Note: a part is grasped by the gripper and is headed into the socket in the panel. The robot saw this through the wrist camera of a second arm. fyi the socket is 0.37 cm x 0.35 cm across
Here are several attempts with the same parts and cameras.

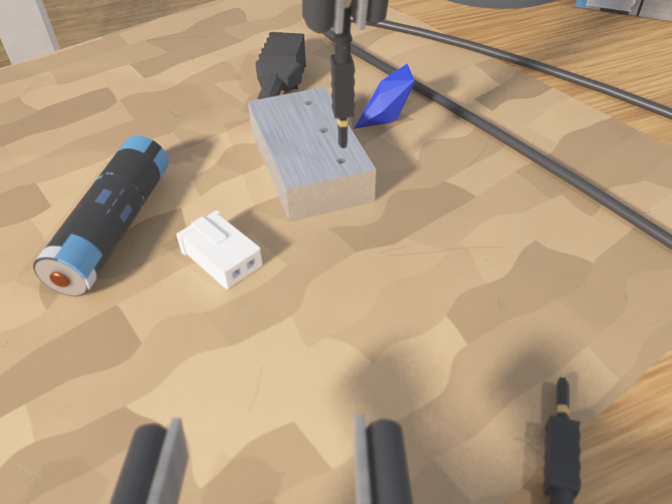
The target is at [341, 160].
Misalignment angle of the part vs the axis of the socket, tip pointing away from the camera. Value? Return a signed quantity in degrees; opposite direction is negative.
0
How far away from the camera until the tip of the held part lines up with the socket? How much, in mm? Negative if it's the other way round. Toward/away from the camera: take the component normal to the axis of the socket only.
3.4
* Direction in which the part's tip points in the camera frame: [0.01, 0.70, 0.72]

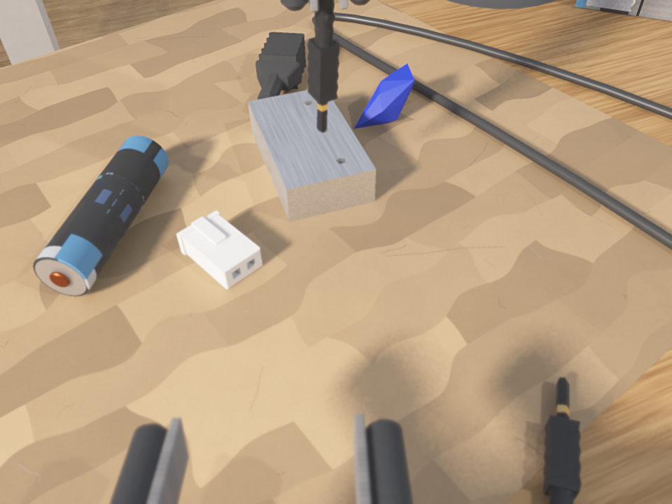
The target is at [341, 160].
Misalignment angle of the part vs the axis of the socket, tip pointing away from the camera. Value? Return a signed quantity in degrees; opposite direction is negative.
6
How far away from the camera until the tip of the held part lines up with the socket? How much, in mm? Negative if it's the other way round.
6.8
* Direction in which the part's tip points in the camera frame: [-0.03, 0.62, 0.78]

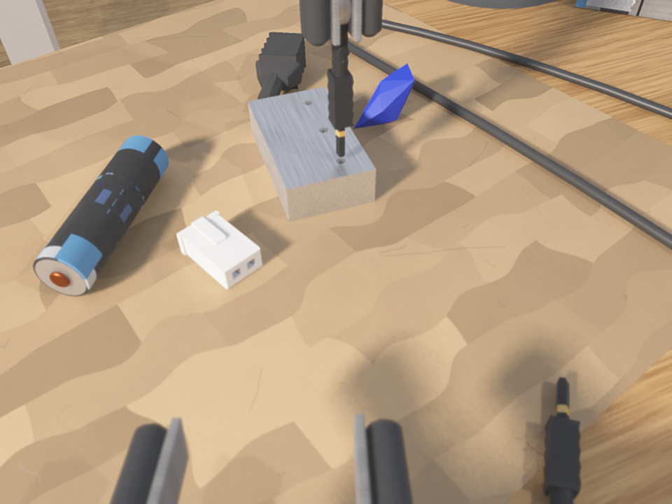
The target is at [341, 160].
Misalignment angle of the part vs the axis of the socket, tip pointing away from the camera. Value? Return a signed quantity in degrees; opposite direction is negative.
0
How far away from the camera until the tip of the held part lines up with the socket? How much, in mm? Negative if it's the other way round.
0.0
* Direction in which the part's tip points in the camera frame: [0.02, 0.69, 0.72]

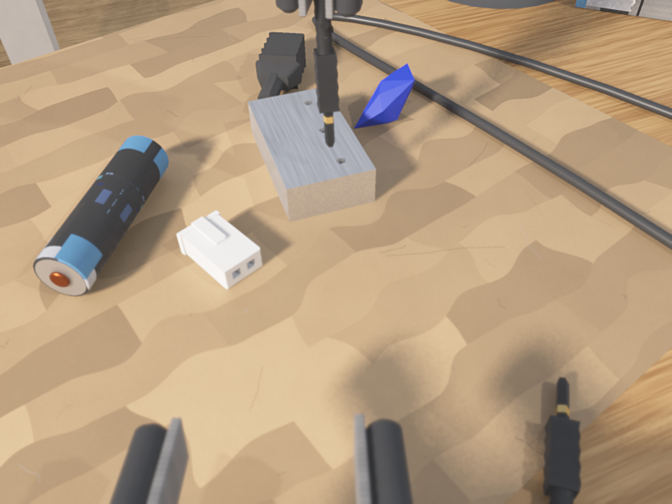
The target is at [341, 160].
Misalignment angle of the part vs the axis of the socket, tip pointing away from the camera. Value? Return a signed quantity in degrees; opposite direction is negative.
-7
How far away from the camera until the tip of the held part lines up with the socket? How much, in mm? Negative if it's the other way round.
5.6
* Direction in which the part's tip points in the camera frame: [0.05, 0.78, 0.63]

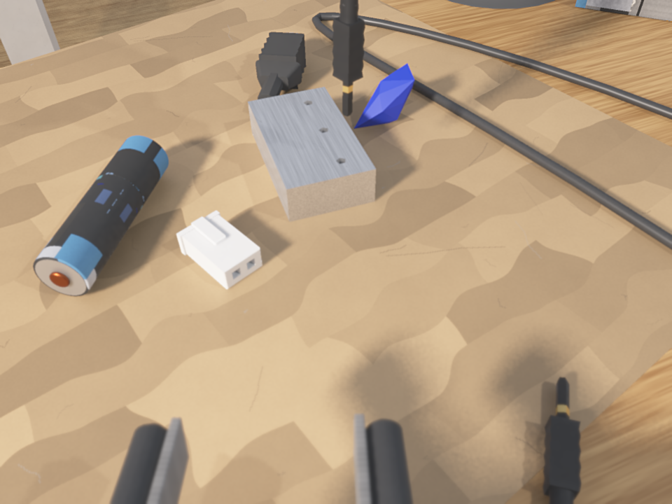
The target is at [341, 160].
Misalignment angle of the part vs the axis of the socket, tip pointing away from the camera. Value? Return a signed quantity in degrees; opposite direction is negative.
0
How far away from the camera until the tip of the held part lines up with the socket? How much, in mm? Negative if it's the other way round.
0.5
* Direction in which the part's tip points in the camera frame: [0.00, 0.70, 0.71]
